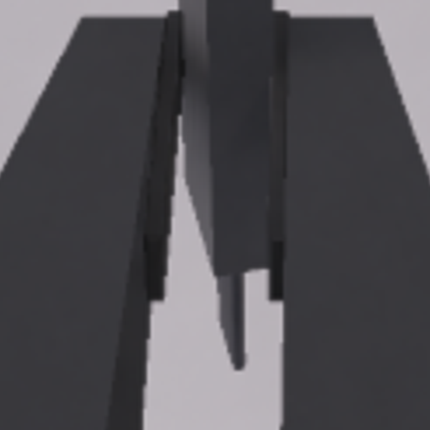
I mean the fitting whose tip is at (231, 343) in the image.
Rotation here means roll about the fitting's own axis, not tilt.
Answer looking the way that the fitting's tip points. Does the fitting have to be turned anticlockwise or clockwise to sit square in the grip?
Clockwise

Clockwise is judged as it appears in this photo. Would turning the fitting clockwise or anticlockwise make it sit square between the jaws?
Clockwise

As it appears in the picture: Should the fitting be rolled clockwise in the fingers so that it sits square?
Yes

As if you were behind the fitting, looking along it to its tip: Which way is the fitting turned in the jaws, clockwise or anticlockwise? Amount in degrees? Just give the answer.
Anticlockwise, 14°
